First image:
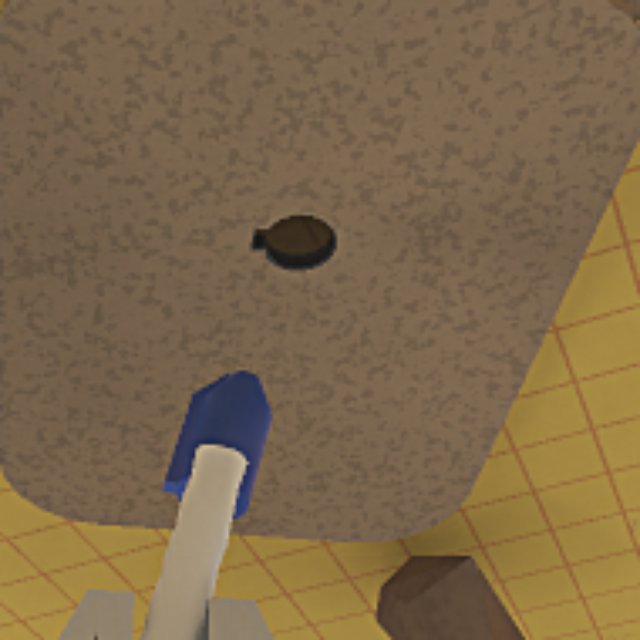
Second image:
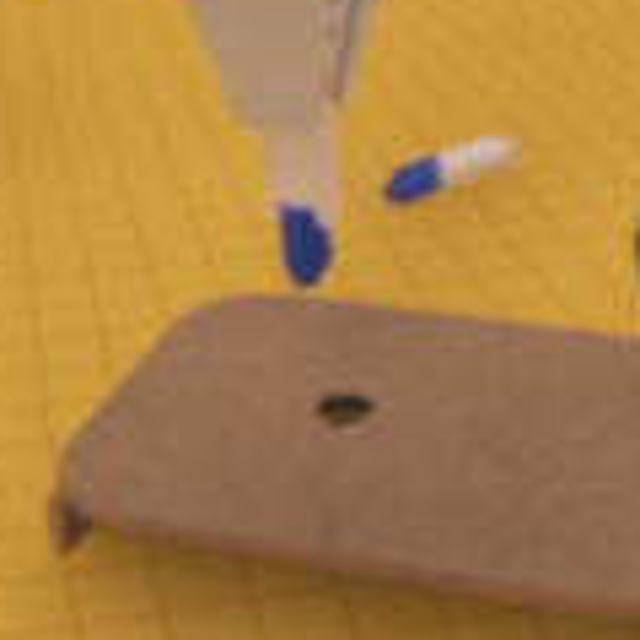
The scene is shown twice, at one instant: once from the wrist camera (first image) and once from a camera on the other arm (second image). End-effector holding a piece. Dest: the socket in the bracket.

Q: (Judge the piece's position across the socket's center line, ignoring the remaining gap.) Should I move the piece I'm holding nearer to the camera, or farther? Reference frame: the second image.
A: I should move it farther.
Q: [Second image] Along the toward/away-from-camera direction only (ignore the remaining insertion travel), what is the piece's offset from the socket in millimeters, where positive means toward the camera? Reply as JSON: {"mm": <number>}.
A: {"mm": 6.6}
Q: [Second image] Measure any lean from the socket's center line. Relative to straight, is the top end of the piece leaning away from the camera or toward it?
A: It leans 14 degrees toward the camera.
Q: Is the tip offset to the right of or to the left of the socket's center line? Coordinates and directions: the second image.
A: Left
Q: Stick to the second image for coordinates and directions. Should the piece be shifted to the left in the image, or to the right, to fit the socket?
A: It should be shifted to the right.
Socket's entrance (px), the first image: (299,243)
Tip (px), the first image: (246,381)
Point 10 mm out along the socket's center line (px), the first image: (302,297)
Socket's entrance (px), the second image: (345,407)
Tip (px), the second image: (308,281)
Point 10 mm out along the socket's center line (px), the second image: (343,356)
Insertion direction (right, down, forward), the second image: [0.07, 0.87, 0.48]
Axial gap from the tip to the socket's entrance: 27.5 mm
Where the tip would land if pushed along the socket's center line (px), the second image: (315,429)
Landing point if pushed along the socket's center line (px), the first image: (243,223)
